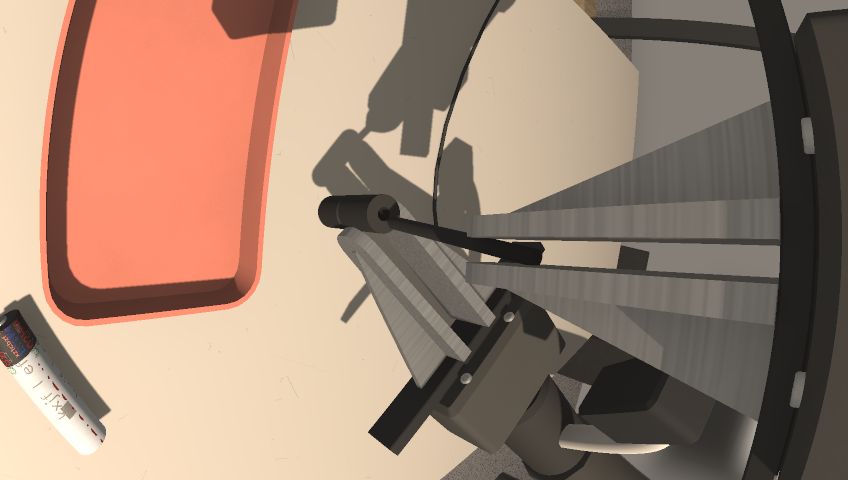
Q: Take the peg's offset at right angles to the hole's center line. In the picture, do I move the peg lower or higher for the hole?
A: Move it higher in the picture.
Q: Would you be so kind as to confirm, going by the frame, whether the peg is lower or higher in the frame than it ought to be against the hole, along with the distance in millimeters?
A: Lower, 3 mm
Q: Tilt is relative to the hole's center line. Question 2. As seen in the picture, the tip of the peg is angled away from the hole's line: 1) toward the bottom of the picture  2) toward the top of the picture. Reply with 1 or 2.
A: 2
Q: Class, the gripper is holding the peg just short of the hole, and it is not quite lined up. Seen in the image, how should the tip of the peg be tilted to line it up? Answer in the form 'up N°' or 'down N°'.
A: down 5.4°
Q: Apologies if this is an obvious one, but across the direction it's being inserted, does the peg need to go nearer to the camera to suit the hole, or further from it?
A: nearer
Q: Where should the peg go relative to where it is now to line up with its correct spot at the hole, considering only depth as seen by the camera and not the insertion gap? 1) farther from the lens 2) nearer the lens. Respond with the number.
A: 2
